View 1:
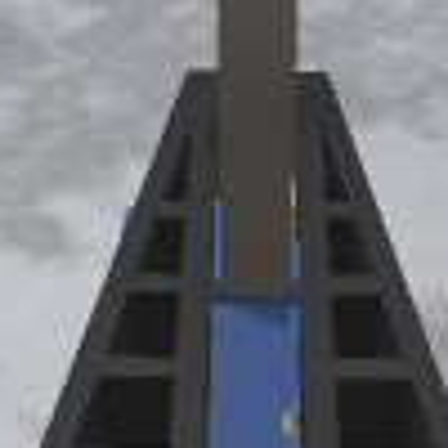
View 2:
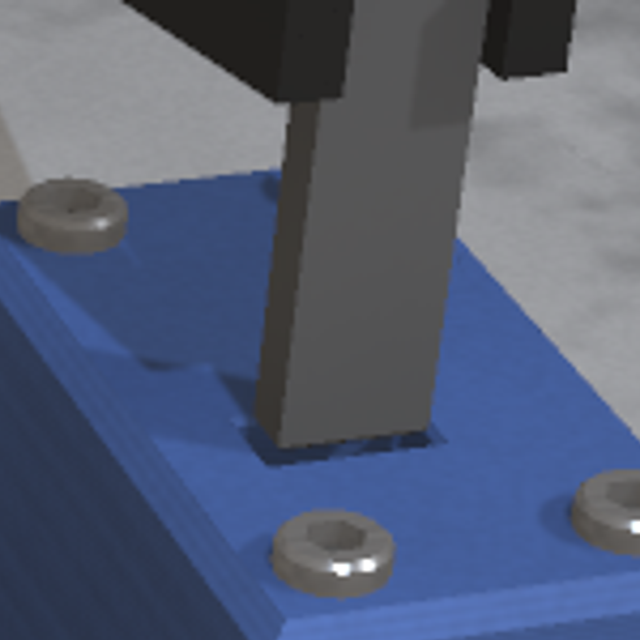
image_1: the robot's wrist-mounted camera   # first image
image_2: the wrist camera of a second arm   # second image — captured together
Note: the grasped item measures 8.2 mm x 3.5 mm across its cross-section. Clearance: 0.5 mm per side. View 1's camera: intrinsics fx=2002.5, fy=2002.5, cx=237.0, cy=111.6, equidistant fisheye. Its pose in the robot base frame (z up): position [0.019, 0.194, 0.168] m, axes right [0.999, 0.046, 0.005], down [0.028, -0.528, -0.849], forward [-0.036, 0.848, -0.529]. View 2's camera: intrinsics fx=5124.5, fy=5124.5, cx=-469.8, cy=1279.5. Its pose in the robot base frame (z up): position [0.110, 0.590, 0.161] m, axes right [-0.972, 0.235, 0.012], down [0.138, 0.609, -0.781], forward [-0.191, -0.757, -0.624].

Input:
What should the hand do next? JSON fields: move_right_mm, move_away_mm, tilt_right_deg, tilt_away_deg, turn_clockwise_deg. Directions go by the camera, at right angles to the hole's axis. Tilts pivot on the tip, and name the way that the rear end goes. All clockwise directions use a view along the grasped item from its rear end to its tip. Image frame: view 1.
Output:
{"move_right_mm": 0.0, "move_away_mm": -0.2, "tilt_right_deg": 0, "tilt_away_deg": 0, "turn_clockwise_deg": 0}
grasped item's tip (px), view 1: (255, 288)
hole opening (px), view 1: (255, 291)
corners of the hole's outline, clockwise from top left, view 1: (214, 278), (296, 279), (296, 303), (214, 302)
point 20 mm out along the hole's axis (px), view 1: (257, 142)
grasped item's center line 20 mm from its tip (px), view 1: (256, 139)
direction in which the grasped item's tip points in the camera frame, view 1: [0.00, 0.85, 0.53]
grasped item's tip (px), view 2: (339, 429)
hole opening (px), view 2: (337, 430)
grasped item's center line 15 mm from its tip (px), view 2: (374, 160)
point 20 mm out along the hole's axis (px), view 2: (382, 68)
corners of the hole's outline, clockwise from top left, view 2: (237, 420), (404, 398), (438, 440), (270, 463)
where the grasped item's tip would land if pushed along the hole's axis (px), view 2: (339, 432)
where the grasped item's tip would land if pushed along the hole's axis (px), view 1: (255, 290)
